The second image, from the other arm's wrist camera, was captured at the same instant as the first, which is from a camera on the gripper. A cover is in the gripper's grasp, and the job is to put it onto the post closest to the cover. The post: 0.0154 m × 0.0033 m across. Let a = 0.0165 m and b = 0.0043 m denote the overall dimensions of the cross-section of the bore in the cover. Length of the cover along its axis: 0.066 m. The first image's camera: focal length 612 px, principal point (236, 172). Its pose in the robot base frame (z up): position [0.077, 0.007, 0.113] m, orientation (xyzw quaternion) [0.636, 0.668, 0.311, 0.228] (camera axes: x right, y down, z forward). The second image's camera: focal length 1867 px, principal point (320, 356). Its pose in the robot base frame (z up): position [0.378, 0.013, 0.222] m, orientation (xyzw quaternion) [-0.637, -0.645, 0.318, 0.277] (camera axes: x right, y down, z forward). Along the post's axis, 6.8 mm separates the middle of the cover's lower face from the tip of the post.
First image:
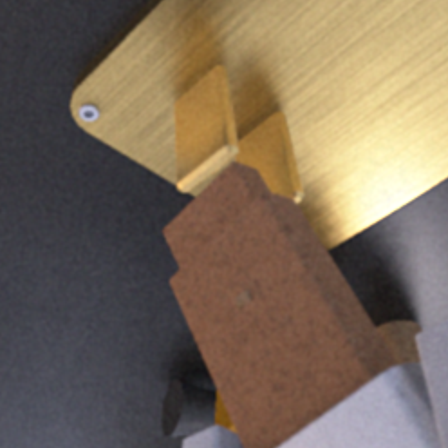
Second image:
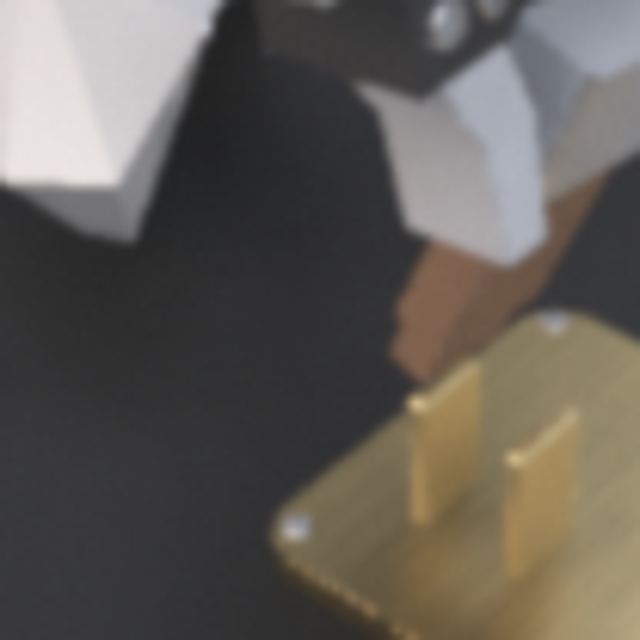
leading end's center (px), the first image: (209, 199)
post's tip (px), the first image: (207, 172)
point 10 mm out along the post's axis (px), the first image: (210, 212)
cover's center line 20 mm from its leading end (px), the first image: (259, 292)
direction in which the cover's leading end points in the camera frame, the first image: [-0.43, -0.73, 0.53]
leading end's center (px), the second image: (445, 344)
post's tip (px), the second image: (445, 377)
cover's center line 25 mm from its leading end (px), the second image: (507, 231)
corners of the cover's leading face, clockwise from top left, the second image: (388, 353), (466, 305), (500, 336), (422, 385)
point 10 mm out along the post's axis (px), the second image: (445, 328)
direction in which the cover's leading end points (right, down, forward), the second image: [-0.31, 0.64, 0.70]
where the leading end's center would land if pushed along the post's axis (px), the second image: (445, 378)
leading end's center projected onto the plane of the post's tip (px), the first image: (206, 172)
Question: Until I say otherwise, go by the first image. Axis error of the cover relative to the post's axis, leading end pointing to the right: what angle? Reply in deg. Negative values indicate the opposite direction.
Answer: -20
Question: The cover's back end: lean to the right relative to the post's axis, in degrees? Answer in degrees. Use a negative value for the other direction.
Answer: 20
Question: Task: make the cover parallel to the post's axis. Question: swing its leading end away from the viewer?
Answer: yes
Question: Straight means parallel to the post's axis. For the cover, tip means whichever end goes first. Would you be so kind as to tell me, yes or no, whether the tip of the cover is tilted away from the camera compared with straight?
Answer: No
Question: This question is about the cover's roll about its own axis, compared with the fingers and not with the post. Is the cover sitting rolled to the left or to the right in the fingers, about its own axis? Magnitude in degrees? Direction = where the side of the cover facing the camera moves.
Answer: right, 2°
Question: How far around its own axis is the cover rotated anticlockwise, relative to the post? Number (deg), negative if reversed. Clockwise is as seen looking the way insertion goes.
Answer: 0
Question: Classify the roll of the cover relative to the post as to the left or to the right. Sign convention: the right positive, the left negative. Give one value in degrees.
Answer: 0
